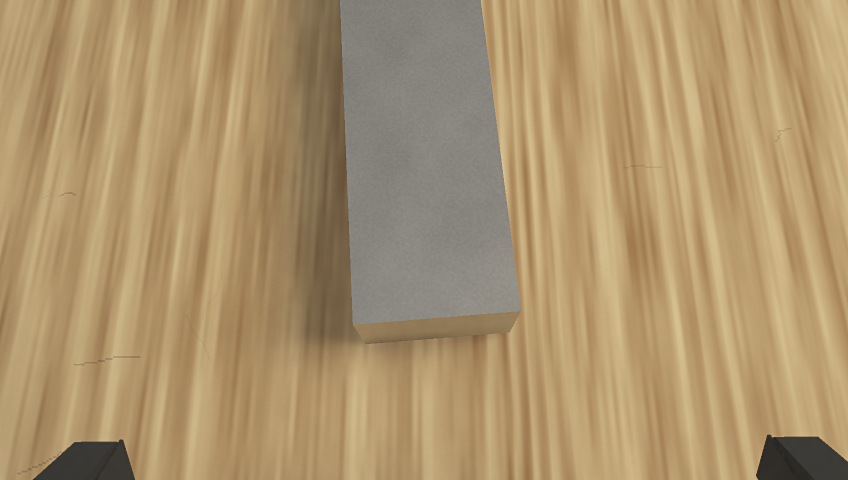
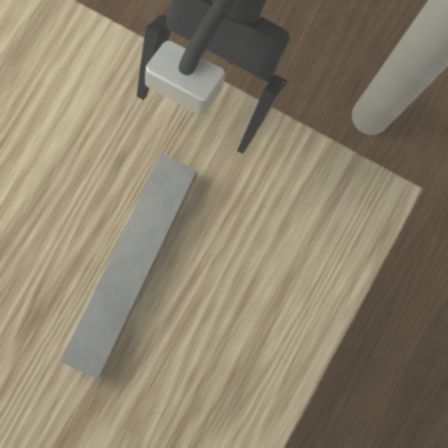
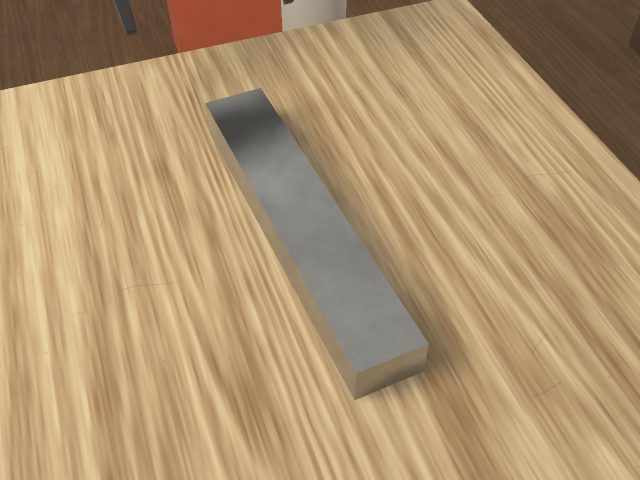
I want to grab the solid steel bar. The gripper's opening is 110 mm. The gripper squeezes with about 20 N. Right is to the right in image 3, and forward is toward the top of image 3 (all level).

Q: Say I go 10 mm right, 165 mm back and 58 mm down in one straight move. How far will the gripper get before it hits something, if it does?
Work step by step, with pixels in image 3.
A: Path of the gripper's tip: (213, 17) to (214, 243)
Height above the table: 74 mm to 16 mm
After 127 mm, a finger hits the solid steel bar at (292, 154).
Answer: About 127 mm
